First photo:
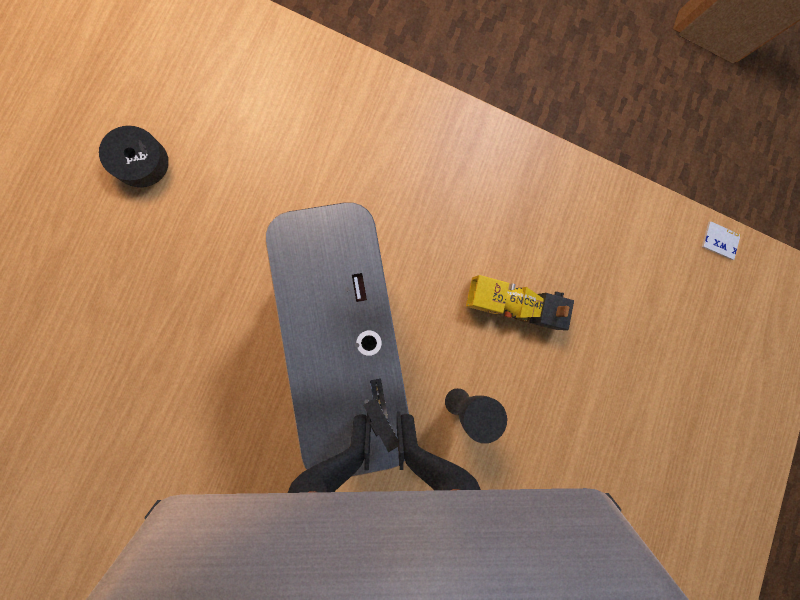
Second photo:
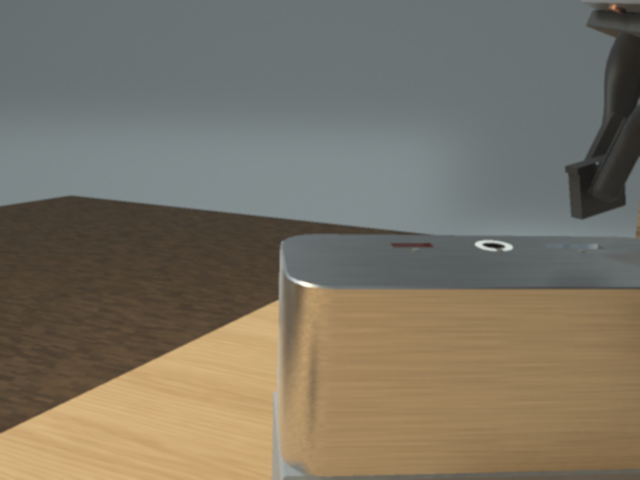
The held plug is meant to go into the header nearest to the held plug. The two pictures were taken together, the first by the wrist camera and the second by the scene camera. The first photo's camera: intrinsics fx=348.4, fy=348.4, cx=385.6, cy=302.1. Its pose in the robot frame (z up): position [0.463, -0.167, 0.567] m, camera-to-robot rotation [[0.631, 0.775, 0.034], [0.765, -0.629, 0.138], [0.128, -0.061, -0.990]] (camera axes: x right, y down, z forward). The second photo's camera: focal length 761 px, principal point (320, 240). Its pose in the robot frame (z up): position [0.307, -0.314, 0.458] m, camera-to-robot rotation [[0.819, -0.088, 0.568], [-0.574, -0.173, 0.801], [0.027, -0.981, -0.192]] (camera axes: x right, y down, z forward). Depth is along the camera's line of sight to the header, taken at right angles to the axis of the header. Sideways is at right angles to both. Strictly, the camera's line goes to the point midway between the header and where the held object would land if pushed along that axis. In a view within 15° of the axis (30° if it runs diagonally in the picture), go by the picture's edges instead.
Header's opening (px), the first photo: (378, 399)
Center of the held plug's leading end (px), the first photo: (381, 420)
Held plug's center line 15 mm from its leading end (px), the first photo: (381, 424)
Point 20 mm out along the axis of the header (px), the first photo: (380, 411)
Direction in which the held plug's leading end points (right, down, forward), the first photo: [-0.01, 0.24, 0.97]
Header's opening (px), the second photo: (574, 246)
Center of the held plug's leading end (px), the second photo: (598, 211)
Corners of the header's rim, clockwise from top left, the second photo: (542, 243), (598, 244), (605, 248), (549, 248)
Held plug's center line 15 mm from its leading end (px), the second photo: (595, 162)
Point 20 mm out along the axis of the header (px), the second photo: (582, 180)
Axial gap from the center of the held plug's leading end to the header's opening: 10.8 mm
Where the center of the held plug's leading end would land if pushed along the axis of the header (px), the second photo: (593, 246)
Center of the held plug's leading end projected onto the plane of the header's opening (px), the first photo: (380, 413)

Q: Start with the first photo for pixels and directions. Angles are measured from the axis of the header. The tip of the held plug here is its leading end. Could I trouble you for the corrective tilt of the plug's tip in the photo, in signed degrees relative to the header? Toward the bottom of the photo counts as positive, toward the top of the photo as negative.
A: -11.2°

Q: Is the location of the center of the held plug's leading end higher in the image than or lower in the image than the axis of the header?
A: Lower

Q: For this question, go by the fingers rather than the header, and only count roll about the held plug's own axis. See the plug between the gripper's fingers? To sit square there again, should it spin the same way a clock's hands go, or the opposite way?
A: It should spin the same way as a clock's hands, by 28.9°.

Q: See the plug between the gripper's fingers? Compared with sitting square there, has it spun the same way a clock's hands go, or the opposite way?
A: It has spun the opposite way to a clock's hands, by 28.9°.

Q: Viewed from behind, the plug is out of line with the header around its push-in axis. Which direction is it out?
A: Counterclockwise

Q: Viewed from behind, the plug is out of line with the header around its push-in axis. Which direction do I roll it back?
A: Clockwise

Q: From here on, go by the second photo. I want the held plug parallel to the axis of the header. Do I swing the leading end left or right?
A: Left

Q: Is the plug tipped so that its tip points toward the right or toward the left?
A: Its tip points toward the right.

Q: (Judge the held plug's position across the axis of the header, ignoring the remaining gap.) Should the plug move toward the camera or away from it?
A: toward

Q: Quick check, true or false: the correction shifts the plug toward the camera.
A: True
